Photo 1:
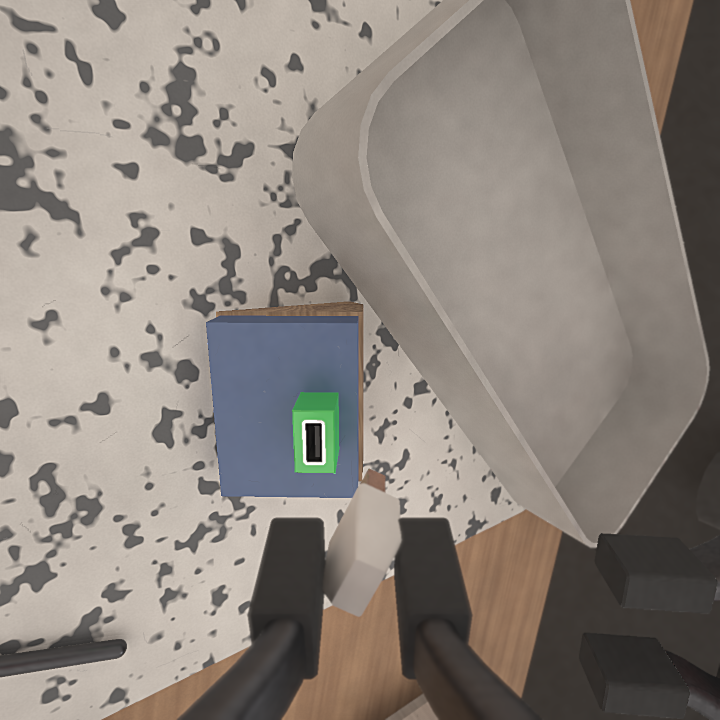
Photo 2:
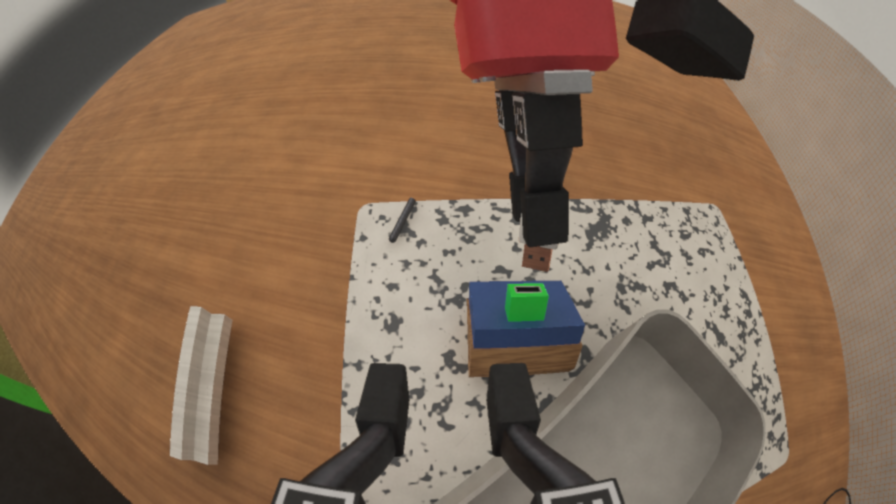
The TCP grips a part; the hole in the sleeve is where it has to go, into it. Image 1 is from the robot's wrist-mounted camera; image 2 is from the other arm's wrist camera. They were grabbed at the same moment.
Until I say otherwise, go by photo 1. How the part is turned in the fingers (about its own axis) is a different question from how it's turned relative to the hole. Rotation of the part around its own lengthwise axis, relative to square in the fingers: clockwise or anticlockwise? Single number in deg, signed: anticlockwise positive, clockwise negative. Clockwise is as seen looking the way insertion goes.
-25
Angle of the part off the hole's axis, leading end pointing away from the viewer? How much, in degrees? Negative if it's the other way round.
1
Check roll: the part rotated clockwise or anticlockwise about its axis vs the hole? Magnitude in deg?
Clockwise, 25 degrees
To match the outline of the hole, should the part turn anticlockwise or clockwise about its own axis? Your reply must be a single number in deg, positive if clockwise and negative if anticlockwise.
-25
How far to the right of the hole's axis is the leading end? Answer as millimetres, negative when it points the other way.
15
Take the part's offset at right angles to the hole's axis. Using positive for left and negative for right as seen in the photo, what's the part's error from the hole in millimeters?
-15 mm
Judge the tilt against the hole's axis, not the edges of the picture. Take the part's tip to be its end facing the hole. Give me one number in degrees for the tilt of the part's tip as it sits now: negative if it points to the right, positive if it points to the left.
-2°
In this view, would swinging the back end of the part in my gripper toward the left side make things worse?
Yes
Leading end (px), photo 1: (366,492)
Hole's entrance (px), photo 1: (314,442)
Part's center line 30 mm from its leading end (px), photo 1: (358,582)
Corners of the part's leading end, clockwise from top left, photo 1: (368,467), (385,475), (364,515), (347,508)
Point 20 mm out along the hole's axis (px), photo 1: (303,478)
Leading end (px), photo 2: (535,267)
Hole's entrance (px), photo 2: (528,289)
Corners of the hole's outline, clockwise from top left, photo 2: (515,287), (538,286), (540,291), (517,292)
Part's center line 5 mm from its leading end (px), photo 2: (537,257)
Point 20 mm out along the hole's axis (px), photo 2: (532,254)
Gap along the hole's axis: 21 mm
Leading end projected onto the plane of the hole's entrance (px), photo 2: (529,307)
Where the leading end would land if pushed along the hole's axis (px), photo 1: (367,451)
